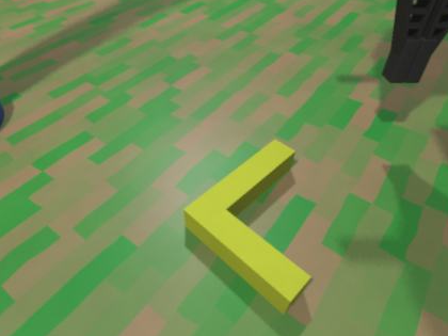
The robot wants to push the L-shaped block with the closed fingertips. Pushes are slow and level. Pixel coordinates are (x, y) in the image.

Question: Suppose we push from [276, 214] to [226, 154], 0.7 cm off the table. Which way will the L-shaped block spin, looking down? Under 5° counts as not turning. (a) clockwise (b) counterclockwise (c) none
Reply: b
